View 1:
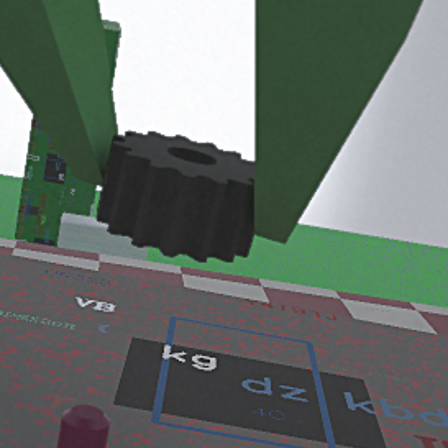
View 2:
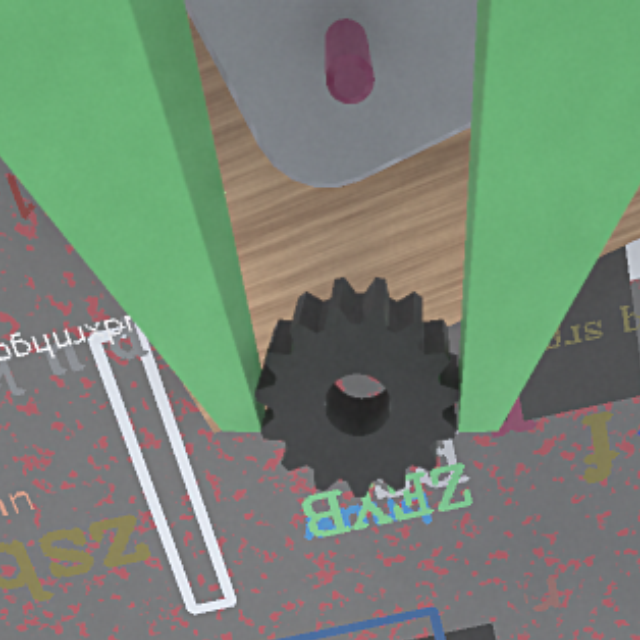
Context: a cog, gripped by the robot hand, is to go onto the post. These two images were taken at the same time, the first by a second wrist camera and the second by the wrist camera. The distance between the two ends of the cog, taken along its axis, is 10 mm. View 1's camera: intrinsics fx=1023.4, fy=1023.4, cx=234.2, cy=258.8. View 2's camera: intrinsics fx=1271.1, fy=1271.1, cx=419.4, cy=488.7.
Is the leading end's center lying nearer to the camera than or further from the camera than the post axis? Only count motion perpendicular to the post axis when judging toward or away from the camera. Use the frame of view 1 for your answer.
Further

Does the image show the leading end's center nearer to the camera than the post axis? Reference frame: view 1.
No

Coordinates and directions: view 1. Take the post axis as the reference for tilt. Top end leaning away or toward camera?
toward

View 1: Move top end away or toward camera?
away

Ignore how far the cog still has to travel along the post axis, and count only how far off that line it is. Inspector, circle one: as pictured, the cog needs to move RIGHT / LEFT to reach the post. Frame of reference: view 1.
Left

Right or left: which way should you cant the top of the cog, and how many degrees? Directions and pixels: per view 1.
Left, 3 degrees
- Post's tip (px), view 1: [87, 411]
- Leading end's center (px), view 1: [173, 230]
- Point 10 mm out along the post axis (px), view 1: [102, 325]
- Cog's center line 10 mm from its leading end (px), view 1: [191, 158]
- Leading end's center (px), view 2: [362, 369]
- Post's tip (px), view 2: [350, 81]
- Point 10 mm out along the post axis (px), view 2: [352, 102]
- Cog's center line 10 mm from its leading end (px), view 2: [358, 404]
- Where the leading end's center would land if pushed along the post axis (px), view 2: [358, 316]
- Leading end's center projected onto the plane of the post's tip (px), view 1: [153, 339]

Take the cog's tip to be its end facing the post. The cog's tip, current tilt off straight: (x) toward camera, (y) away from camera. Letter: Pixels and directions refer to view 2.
y

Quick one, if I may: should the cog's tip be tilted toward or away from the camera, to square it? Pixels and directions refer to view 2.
Toward

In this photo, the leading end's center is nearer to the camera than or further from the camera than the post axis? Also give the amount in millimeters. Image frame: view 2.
27.0 mm further

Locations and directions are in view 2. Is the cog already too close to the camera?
No
